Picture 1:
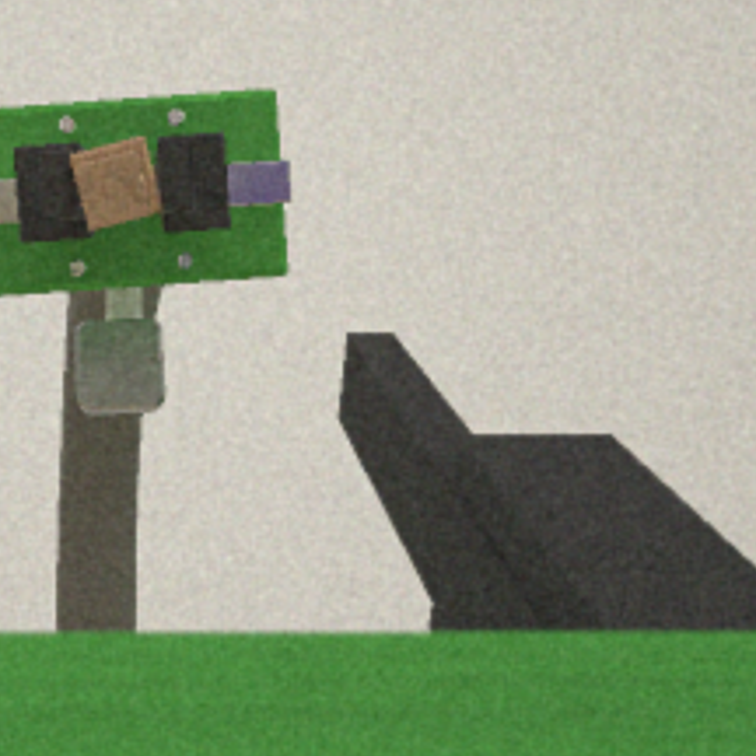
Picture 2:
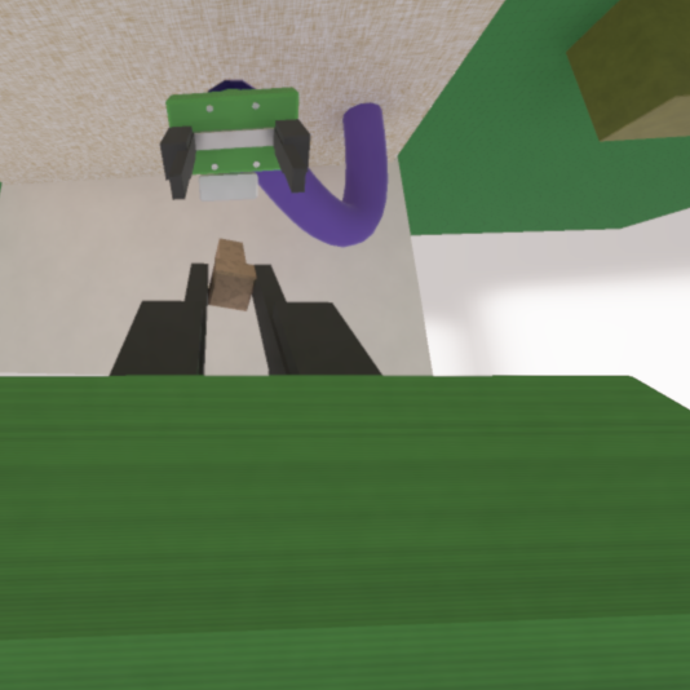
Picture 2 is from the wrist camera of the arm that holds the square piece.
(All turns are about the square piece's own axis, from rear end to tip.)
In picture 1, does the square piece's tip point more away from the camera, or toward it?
Toward
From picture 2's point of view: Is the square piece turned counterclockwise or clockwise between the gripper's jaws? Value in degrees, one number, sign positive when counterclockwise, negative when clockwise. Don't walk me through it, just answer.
-11
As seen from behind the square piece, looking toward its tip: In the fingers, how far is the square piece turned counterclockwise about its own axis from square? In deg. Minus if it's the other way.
-11
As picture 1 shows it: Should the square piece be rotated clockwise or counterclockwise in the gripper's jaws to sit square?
Clockwise
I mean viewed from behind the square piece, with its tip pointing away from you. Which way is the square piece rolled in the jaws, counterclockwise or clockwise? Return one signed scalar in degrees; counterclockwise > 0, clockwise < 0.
-11
